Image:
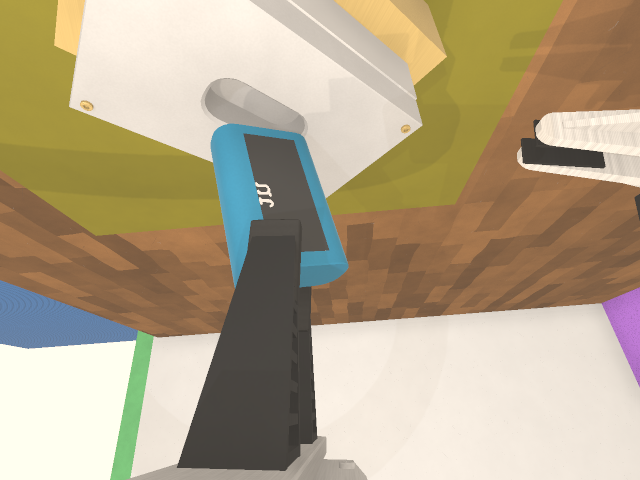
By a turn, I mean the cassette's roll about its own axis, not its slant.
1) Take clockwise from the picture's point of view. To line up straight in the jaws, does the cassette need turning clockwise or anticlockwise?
Anticlockwise

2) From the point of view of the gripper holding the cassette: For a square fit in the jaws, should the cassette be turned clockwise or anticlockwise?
Anticlockwise

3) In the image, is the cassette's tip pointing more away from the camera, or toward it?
Away
